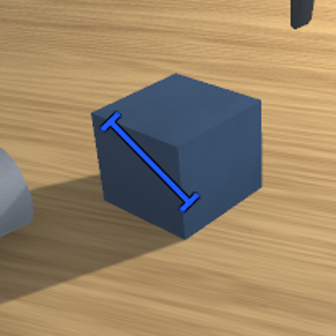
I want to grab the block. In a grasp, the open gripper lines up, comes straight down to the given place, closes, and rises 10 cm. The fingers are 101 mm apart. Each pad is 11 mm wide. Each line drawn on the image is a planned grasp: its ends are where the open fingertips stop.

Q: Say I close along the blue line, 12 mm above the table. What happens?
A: A finger hits the block on the way in.
